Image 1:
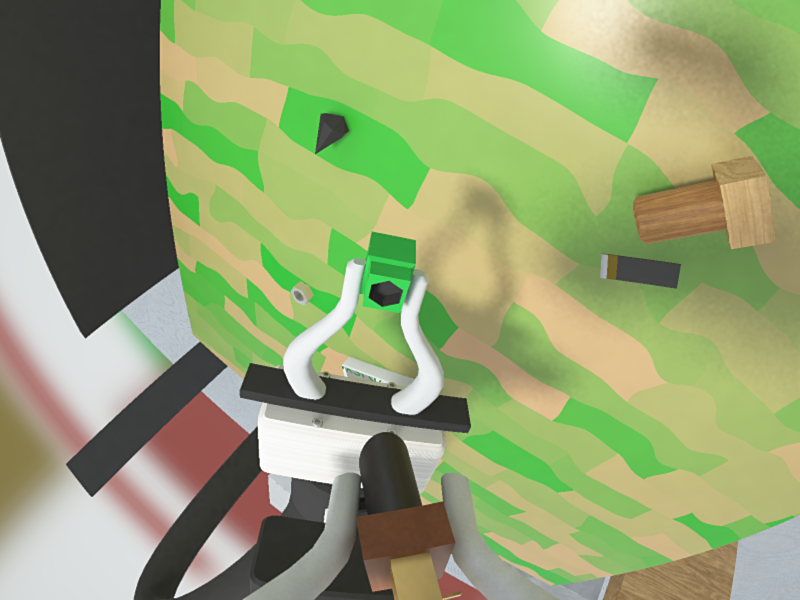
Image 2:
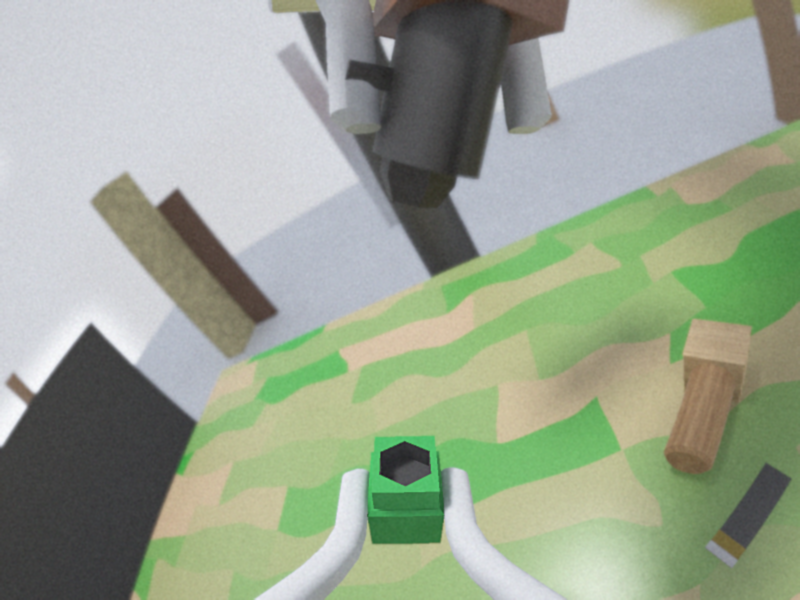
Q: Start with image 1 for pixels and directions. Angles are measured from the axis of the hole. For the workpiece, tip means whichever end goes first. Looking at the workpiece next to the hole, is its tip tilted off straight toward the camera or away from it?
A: Its tip is tilted off away from the camera.

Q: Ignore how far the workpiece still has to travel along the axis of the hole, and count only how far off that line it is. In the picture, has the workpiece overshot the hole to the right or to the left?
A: It has overshot to the right.

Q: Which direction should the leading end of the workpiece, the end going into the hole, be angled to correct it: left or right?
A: right

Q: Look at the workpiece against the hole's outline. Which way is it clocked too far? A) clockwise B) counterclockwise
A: B

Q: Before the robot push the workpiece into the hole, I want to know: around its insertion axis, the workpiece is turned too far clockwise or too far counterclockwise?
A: Too far counterclockwise

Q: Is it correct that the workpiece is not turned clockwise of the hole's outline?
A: Yes
